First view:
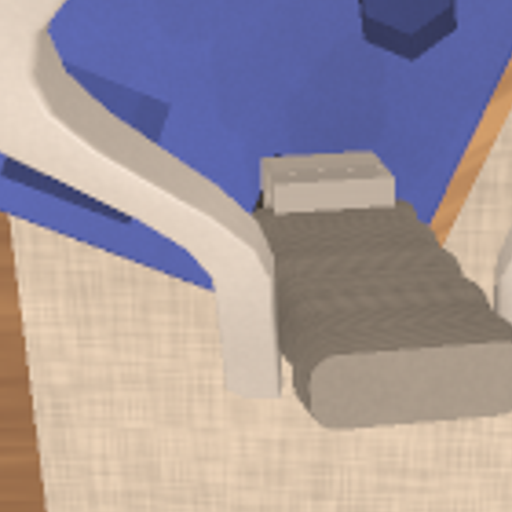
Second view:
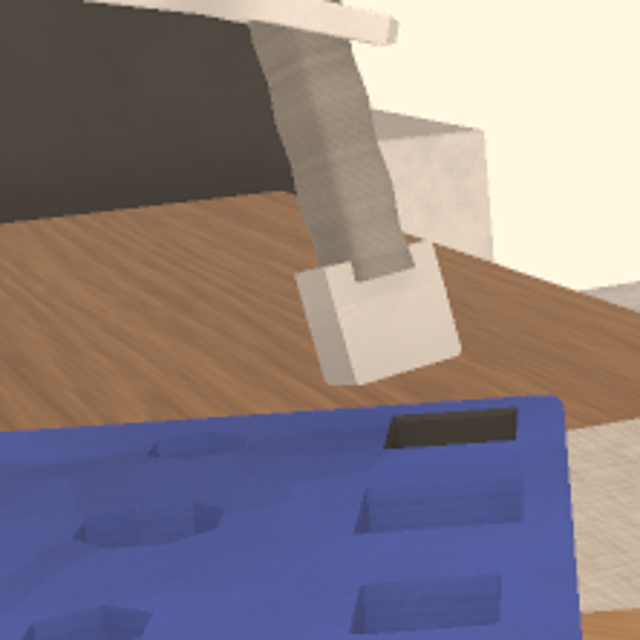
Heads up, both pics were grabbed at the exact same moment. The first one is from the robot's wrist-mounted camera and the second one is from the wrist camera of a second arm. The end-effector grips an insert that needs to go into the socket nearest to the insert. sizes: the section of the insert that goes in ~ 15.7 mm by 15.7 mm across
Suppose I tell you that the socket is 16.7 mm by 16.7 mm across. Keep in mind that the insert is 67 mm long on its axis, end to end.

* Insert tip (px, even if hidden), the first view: (317, 207)
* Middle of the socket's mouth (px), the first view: (310, 230)
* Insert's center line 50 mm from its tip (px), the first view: (385, 326)
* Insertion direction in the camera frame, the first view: [0.04, -0.54, 0.84]
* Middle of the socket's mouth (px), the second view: (452, 427)
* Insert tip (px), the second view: (393, 370)
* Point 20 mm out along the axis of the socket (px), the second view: (441, 290)
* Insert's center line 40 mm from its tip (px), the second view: (315, 91)
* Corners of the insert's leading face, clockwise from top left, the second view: (329, 385), (425, 356), (459, 355), (359, 385)
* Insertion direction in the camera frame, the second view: [0.05, 0.97, 0.24]
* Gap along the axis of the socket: 9 mm
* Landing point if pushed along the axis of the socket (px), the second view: (399, 433)
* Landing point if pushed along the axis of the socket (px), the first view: (320, 183)
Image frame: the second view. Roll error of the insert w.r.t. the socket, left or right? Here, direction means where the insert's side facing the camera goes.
Right
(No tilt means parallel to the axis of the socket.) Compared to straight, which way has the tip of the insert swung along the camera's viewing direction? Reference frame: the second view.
Toward the camera
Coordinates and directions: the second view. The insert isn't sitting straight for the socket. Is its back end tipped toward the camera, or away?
Away
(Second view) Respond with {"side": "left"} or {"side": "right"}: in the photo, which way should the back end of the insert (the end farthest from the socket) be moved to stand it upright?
{"side": "right"}
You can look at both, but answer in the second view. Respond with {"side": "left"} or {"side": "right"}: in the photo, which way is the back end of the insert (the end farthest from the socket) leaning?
{"side": "left"}
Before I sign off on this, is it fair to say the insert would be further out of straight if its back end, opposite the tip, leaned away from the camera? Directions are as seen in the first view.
No
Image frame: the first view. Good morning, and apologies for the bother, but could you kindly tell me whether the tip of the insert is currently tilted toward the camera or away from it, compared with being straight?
Away
